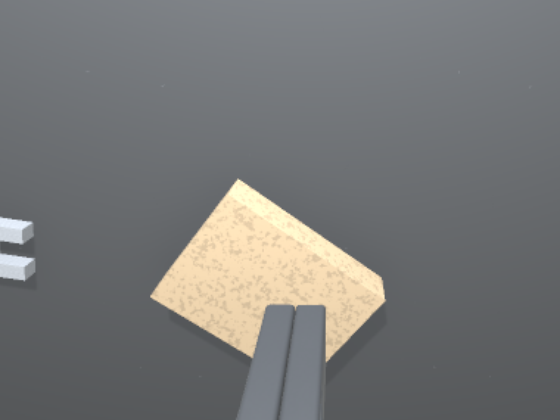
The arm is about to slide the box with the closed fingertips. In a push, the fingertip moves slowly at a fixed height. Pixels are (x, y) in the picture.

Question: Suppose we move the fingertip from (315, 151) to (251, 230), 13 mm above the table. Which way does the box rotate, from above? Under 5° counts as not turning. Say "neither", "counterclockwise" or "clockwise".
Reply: counterclockwise
